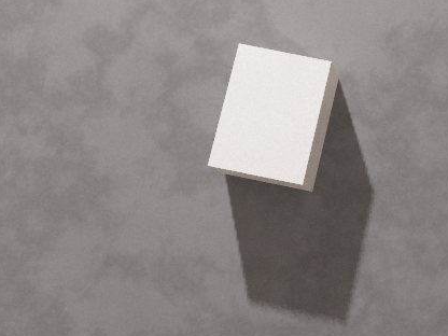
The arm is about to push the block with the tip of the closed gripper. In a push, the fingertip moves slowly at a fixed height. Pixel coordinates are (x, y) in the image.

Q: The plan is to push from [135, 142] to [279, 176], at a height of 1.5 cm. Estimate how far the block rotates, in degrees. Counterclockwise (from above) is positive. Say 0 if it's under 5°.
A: 49
